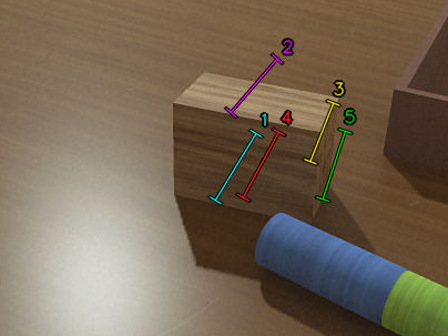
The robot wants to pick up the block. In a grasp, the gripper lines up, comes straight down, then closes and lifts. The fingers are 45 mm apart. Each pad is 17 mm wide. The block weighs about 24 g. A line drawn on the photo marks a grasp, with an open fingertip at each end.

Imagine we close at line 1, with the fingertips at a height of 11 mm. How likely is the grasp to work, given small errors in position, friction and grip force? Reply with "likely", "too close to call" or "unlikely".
likely
